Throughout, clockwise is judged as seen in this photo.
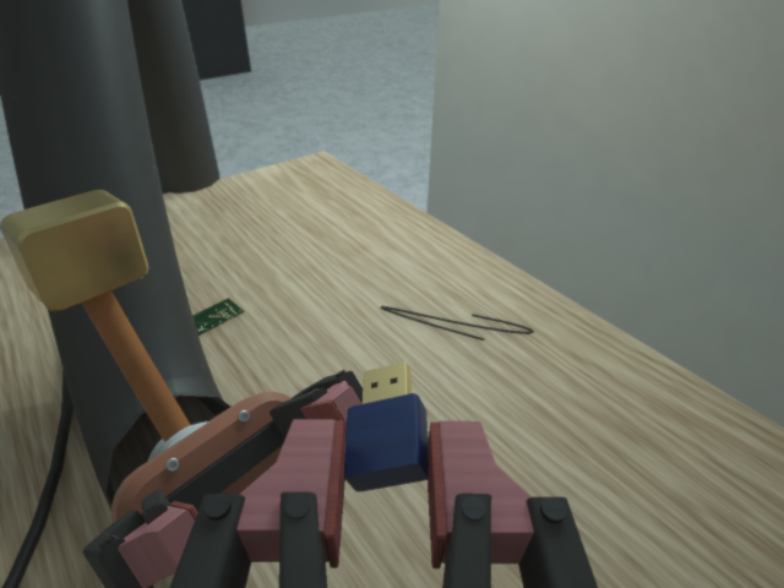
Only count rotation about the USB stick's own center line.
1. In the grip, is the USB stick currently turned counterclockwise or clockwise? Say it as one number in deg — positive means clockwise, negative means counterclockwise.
-21
